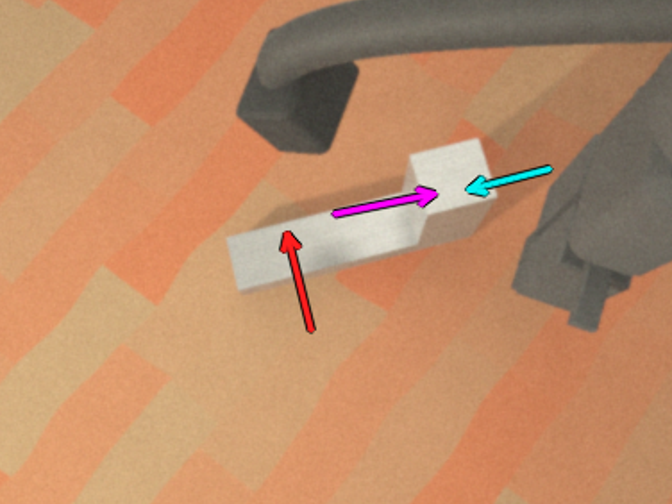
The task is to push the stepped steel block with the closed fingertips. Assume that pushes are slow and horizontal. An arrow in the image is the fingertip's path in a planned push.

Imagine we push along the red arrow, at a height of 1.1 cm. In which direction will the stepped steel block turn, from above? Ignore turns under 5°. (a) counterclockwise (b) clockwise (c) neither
b
